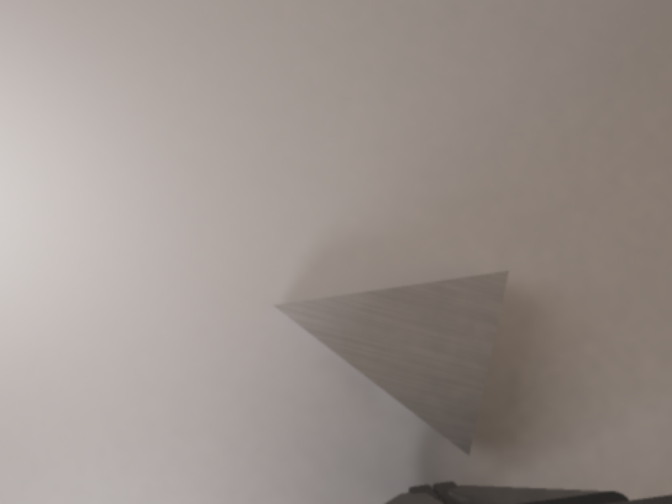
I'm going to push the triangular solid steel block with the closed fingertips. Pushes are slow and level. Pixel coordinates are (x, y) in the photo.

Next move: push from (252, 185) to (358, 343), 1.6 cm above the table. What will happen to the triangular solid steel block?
It slides, and turns counterclockwise by about 30° (seen from above).
